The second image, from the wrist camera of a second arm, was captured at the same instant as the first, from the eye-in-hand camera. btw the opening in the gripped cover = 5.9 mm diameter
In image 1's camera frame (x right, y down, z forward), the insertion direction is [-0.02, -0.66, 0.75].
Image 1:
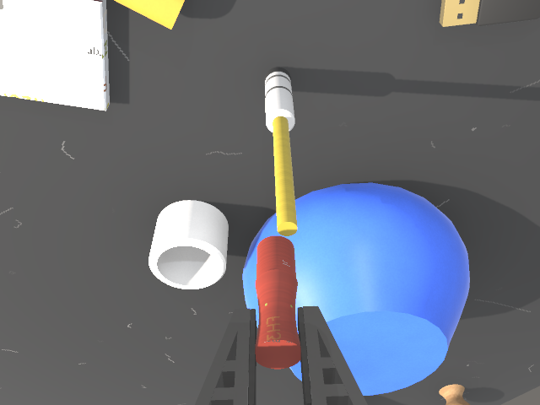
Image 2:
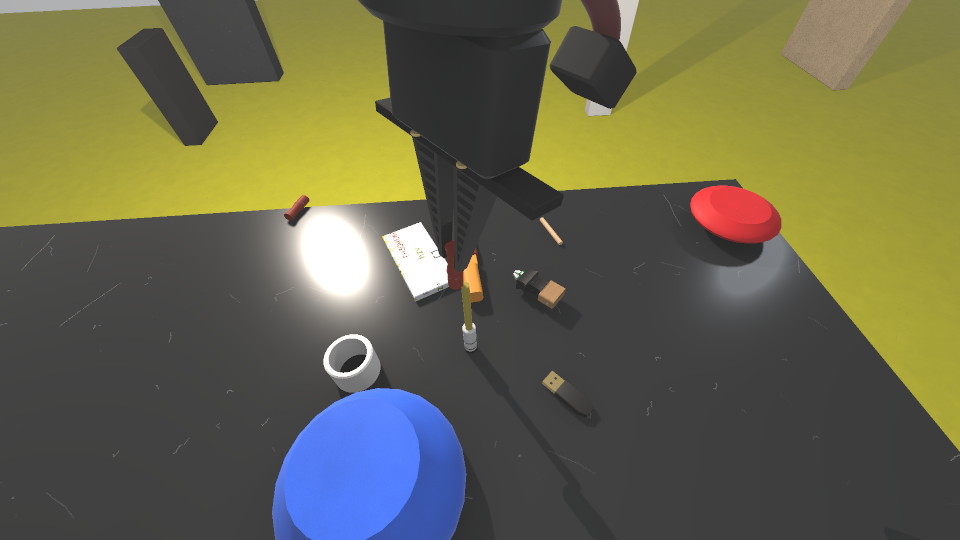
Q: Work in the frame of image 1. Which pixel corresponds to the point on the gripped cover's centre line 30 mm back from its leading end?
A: [277, 342]
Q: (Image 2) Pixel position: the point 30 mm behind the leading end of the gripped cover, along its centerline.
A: [454, 250]
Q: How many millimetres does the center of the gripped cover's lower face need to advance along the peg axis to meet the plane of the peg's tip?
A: 2.5 mm
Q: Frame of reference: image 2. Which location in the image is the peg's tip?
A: [465, 285]
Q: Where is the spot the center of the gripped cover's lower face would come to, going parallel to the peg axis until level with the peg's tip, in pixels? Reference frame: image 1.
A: [275, 242]
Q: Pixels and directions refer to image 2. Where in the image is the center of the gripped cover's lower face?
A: [455, 283]
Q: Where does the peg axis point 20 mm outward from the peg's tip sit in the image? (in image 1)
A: [291, 288]
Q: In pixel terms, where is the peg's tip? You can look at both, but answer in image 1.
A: [287, 229]
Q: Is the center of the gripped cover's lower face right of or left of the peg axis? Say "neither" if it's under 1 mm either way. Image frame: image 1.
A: left
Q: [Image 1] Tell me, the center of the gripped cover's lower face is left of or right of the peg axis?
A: left
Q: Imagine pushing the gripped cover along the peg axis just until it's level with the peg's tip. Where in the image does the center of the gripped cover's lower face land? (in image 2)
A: [456, 286]
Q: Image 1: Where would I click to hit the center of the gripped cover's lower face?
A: [275, 248]
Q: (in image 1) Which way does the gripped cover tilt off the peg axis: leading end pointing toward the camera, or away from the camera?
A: away
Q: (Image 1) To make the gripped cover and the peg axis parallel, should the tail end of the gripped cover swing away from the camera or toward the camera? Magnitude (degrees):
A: away, 3°
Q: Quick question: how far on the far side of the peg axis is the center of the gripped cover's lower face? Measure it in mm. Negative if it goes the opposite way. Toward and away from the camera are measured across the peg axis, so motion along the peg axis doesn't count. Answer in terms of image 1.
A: 4.8
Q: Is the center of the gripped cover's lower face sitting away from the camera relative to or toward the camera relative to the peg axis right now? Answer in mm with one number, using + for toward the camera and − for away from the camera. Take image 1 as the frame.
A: -4.8
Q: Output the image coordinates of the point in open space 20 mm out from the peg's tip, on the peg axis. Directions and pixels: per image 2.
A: [463, 265]
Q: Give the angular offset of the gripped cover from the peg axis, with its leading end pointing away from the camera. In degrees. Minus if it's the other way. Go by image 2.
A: -2
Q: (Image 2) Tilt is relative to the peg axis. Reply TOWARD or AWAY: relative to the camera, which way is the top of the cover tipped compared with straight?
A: AWAY
